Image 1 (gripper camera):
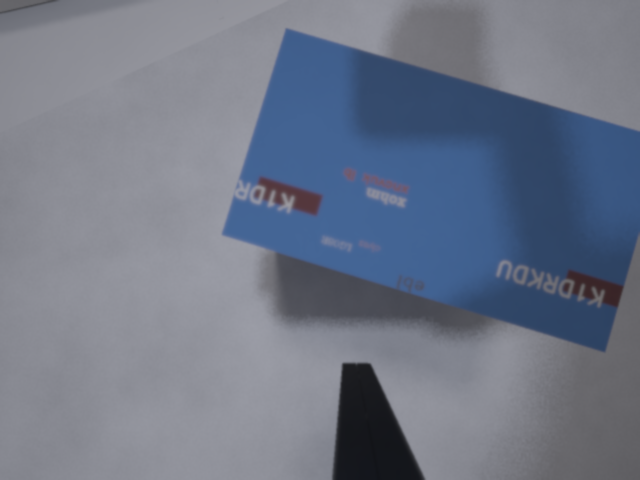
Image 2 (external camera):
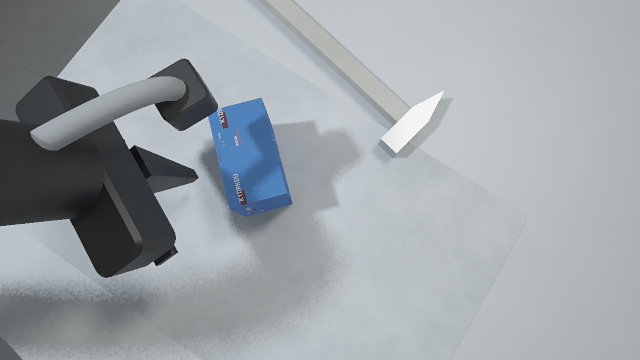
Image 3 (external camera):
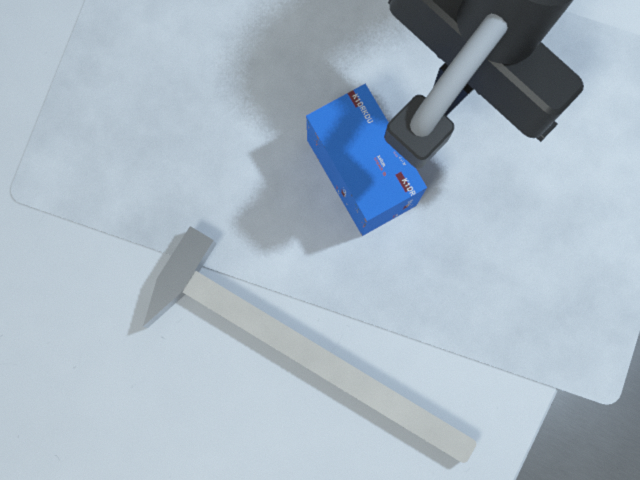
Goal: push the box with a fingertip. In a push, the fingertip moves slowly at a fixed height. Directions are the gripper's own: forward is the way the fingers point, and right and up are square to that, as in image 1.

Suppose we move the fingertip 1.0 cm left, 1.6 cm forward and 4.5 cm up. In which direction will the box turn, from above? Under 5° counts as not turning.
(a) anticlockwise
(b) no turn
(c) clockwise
c
